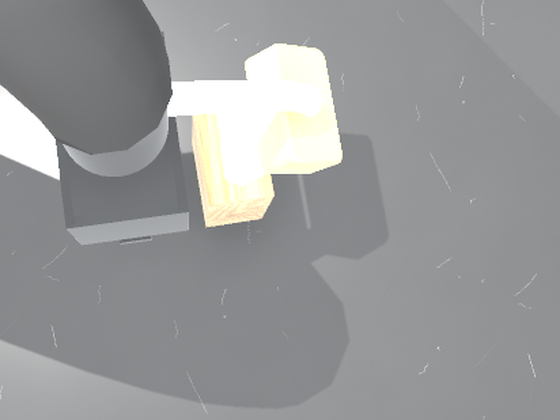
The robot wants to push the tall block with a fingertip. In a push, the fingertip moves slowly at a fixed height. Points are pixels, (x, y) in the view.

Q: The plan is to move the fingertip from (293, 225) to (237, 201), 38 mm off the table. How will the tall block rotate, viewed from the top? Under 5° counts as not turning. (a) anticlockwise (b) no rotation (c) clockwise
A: c

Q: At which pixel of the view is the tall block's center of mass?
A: (229, 166)

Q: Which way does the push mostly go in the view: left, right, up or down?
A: left
